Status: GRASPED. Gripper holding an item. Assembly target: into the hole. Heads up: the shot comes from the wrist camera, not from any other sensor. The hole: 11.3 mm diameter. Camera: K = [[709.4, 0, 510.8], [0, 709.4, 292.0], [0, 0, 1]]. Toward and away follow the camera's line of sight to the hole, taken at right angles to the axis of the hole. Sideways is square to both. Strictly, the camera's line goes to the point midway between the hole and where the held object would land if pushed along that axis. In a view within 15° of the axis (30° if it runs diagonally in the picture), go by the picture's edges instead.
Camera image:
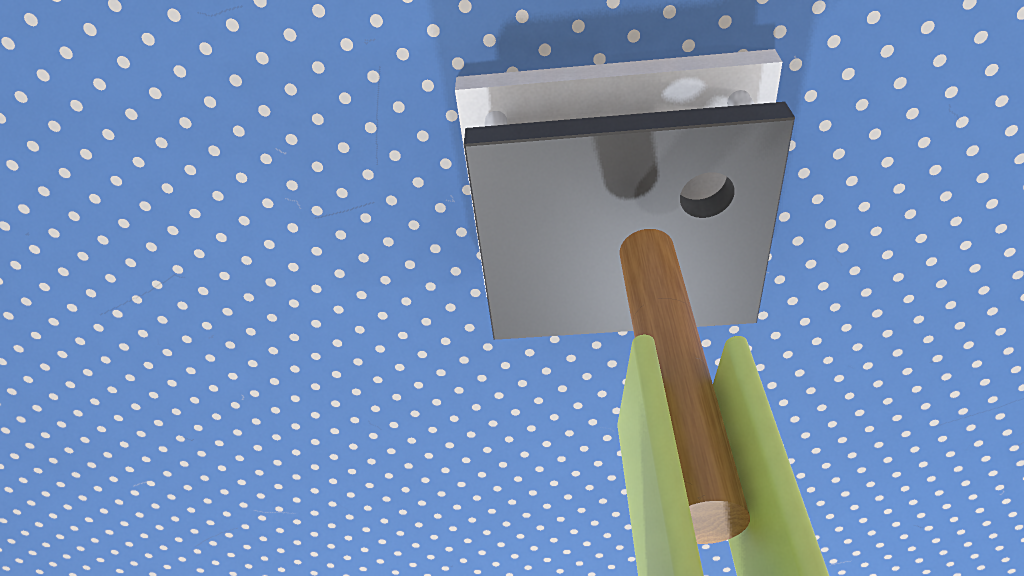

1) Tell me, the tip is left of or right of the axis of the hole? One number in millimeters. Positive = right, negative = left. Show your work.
Tip at (646, 250), hole at (707, 195)
Gap along the axis ≈ 11.4 mm
Pushed straight in, it lands at (639, 217)
Its miss has a component of 71.5 px left
Scale that way ≈ 4.89 px/mm
Offset = 71.5 / 4.89 = 14.6 mm
Final answer: -14.6
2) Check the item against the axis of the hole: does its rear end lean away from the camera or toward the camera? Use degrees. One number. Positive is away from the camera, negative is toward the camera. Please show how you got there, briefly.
If it were straight, the item would be seen about 39° from end-on
It's seen about 39° from end-on
Its rear end leans 39 - 39 = 0°
Final answer: 0
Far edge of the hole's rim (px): (712, 216)
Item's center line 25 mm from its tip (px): (666, 338)
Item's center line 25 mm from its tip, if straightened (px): (666, 338)
